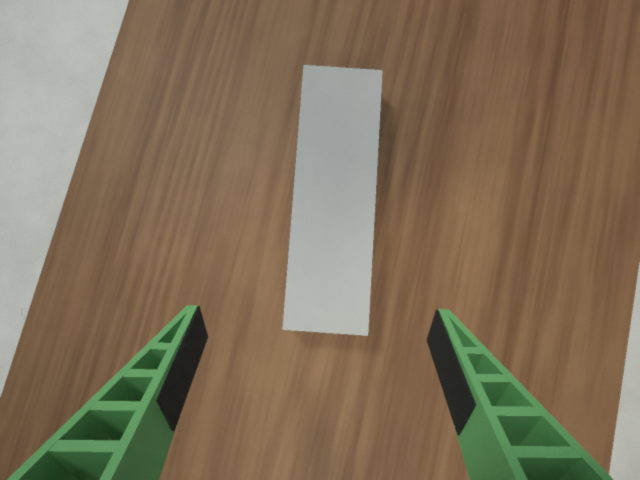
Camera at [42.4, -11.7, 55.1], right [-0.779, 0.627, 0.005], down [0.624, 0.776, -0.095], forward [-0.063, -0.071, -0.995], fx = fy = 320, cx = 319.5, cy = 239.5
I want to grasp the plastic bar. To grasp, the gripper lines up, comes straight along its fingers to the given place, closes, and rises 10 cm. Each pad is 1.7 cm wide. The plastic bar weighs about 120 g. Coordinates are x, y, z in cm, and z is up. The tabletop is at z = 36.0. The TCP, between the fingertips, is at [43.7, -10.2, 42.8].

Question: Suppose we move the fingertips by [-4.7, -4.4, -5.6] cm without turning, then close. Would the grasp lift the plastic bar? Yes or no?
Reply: Yes
